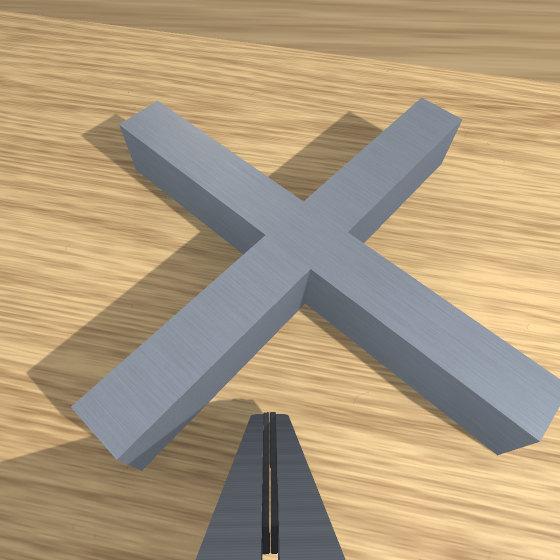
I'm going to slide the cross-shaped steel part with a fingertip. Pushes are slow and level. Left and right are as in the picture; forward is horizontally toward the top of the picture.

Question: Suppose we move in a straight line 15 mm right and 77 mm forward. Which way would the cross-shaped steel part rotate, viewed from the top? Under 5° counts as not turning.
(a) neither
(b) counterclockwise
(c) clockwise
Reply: a

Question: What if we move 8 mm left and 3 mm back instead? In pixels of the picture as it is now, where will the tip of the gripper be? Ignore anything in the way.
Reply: [243, 436]

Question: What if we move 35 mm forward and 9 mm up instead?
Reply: [272, 302]

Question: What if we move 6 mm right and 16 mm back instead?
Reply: [289, 484]

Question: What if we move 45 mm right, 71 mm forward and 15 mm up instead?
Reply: [402, 204]
